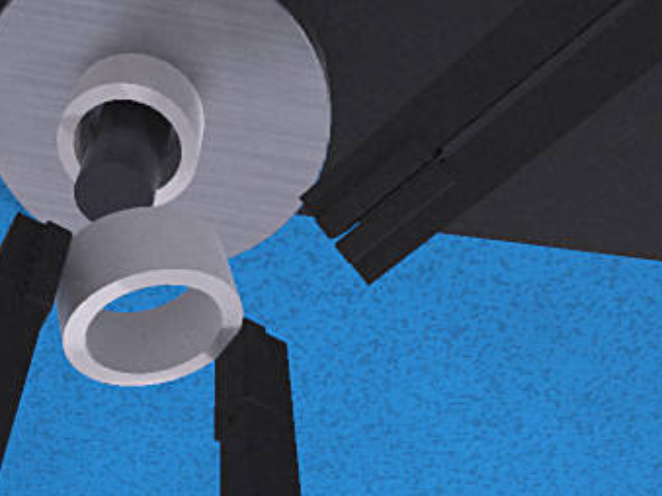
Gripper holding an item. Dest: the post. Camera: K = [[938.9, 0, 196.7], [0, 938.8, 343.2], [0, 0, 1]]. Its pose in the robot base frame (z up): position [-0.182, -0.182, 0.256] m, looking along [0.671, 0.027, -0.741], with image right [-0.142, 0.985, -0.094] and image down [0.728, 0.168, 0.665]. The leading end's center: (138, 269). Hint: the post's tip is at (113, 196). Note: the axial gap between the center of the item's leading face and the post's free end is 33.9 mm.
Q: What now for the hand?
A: Tilt the item's tail end 20.2° left and 6.3° toward the camera, pivoting on its leading end. Move the item 10 mm left and 6 mm away from the camera. Then push it straight on.

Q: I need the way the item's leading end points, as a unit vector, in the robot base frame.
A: [-0.14, -0.33, -0.93]

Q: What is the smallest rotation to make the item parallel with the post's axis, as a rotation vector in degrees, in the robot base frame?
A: [19, -8, 0]

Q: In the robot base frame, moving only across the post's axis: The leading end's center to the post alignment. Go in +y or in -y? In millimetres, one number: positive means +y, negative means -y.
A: -11
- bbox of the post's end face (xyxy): [73, 161, 153, 230]
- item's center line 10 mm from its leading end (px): (147, 302)
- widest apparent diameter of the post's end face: 81 px
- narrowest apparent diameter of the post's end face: 67 px
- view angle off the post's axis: 34.6°
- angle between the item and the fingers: 22.8°
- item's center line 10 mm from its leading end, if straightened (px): (132, 297)
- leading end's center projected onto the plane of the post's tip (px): (157, 187)
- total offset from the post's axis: 12 mm
